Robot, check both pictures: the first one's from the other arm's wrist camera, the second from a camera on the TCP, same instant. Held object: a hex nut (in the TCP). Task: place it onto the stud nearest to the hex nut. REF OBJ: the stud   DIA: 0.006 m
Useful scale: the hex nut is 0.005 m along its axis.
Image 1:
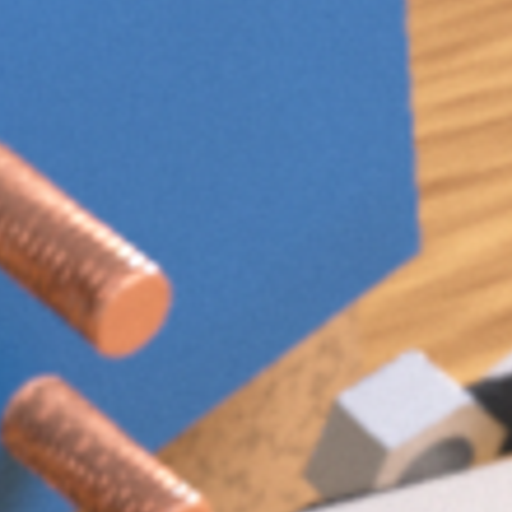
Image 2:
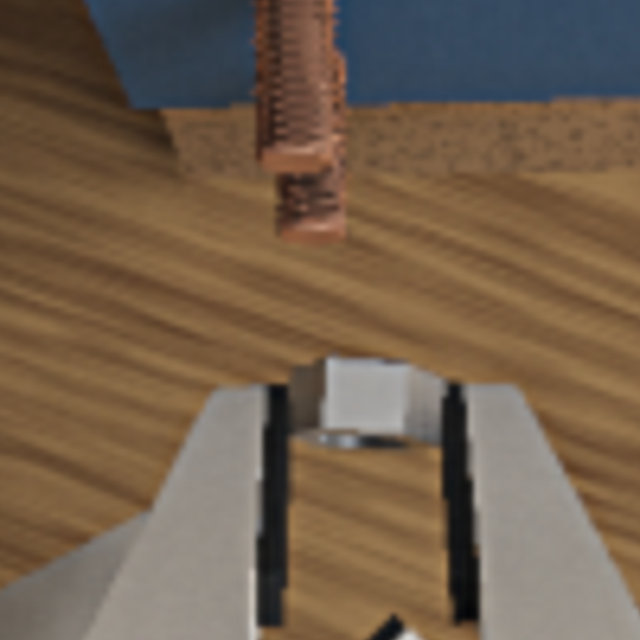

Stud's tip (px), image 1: (134, 315)
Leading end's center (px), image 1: (375, 426)
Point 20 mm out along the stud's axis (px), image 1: (371, 509)
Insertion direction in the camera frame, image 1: [-0.71, -0.60, 0.38]
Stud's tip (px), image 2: (295, 163)
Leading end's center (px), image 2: (368, 371)
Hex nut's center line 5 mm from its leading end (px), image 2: (363, 440)
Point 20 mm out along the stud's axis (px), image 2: (297, 438)
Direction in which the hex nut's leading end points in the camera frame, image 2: [0.07, -0.98, 0.18]
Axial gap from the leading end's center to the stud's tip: 15.0 mm
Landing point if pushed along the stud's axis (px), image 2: (365, 168)
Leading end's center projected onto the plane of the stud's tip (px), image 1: (201, 287)
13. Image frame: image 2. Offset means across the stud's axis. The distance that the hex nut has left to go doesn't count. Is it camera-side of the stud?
No.
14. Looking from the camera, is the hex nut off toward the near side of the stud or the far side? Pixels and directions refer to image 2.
Far side
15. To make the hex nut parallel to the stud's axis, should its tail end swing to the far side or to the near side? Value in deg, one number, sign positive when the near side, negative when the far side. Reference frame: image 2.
0
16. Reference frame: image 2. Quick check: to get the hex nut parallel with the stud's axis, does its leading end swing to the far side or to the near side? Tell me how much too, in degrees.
0°
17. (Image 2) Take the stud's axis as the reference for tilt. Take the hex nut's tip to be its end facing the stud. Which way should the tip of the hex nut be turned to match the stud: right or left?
Left
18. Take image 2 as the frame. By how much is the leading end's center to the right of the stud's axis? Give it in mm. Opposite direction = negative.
+5.1
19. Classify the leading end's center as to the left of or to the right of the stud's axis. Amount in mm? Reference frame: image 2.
5.1 mm right
